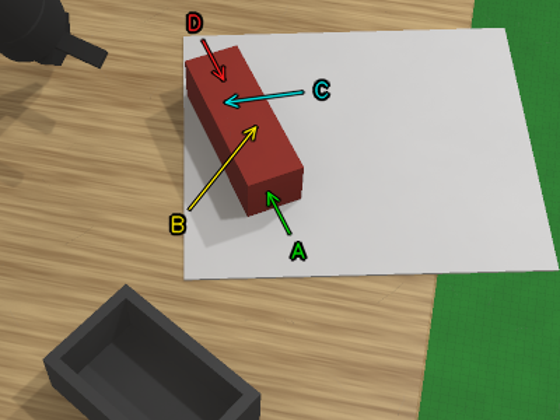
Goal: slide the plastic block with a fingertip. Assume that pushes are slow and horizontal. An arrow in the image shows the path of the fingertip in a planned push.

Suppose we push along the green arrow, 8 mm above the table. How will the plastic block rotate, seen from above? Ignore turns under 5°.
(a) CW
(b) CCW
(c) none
c
